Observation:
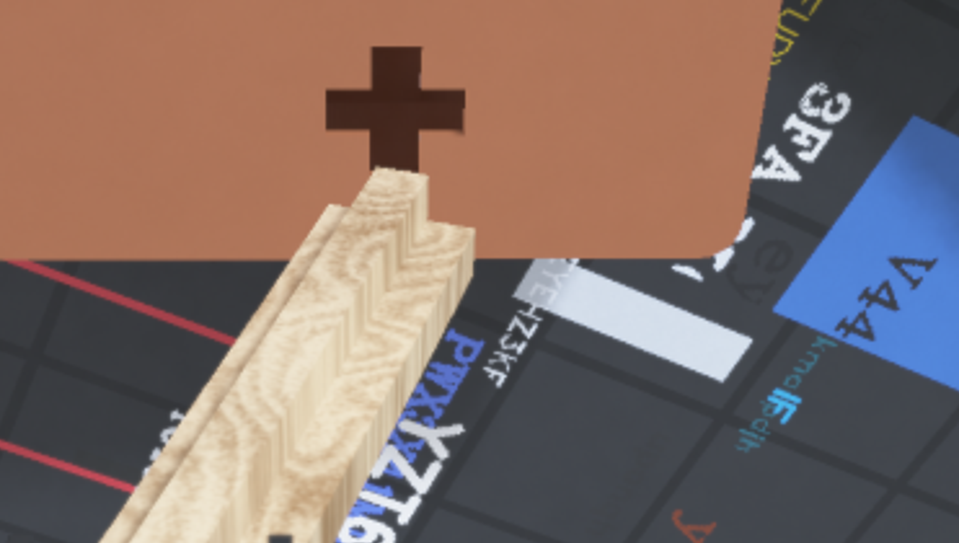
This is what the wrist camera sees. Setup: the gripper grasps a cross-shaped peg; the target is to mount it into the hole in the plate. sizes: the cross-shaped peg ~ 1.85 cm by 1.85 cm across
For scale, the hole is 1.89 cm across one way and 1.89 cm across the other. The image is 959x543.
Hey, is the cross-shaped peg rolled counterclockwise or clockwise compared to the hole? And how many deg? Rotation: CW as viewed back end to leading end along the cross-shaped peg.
0°

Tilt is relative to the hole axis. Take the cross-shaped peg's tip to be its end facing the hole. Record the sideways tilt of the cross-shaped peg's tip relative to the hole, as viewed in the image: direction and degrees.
Right, 19°

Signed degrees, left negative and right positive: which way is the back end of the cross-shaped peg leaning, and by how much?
-19°

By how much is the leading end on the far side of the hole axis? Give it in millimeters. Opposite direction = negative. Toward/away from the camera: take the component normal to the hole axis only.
1.1

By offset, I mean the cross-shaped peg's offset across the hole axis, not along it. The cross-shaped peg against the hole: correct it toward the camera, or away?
toward the camera

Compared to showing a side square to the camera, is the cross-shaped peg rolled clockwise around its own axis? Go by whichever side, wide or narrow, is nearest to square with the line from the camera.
No
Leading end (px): x=401, y=239
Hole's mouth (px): x=395, y=113
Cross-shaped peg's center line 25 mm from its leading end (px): x=336, y=349
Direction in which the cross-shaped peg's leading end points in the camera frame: [0.30, -0.63, 0.71]
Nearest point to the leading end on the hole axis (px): x=403, y=231
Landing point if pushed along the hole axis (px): x=393, y=121
